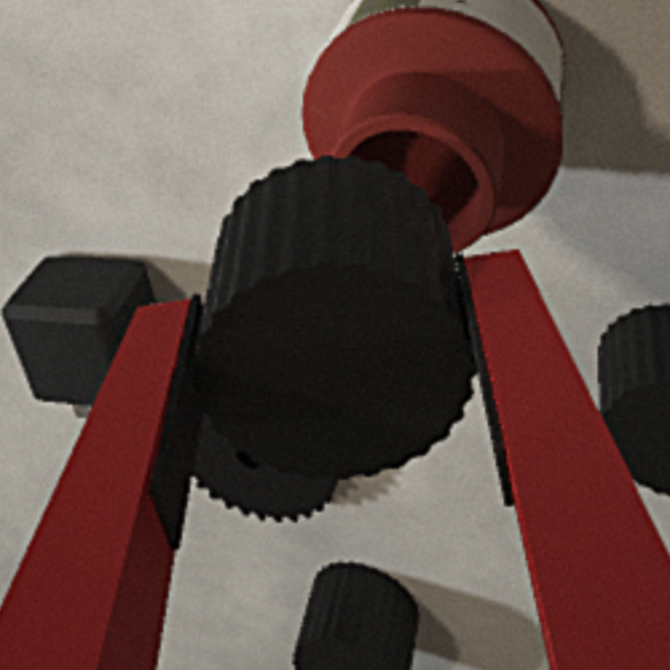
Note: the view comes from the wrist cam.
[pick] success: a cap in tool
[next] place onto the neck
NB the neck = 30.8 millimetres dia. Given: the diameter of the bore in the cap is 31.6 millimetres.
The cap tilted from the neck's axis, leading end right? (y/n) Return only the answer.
No

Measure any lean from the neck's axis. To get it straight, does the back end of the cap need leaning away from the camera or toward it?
Away from the camera

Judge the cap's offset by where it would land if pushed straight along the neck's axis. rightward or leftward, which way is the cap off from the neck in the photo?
leftward

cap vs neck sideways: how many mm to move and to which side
8.2 mm, right

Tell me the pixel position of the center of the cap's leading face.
(334, 255)

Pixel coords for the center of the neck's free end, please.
(409, 190)

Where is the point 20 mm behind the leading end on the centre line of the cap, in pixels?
(334, 359)

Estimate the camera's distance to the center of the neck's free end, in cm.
15.2 cm

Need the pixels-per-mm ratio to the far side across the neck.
4.5

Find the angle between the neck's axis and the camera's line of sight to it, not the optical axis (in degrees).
38 degrees

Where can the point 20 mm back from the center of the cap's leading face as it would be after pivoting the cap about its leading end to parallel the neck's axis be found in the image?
(293, 359)

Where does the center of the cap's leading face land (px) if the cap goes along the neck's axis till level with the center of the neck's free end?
(368, 167)
